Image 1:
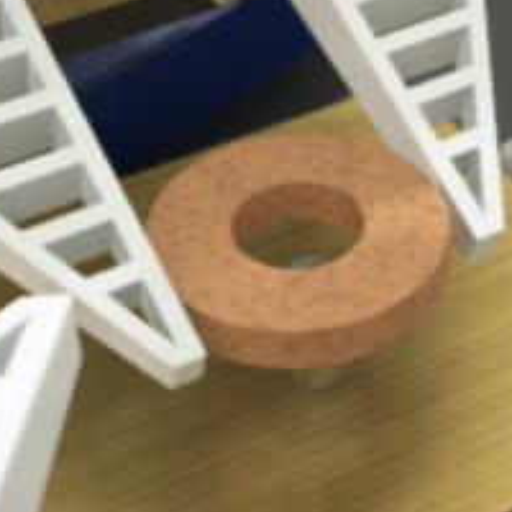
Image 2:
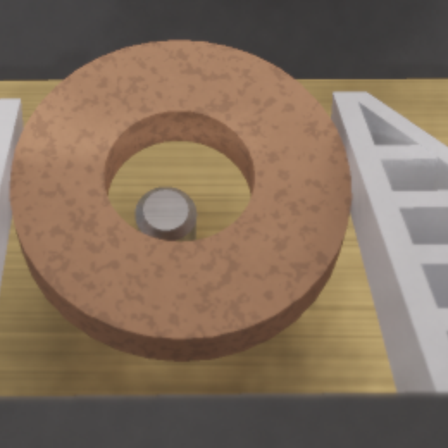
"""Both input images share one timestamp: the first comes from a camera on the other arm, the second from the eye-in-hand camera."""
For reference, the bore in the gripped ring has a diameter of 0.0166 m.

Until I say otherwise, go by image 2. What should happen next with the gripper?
It's lined up and straight, so guide it straight on.
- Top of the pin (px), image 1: (311, 269)
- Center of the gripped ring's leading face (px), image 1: (299, 262)
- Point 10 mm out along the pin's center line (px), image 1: (307, 209)
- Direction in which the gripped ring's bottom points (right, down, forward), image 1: [0.02, 0.77, 0.63]
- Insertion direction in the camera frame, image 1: [0.02, 0.77, 0.63]
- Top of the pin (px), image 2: (165, 209)
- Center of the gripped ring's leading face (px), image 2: (179, 202)
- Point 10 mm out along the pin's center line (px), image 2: (165, 164)
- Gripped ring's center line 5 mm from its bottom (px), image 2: (179, 179)
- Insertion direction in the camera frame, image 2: [0.04, 0.63, 0.78]
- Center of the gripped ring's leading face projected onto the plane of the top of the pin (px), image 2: (179, 209)
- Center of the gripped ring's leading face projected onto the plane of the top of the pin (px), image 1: (300, 273)
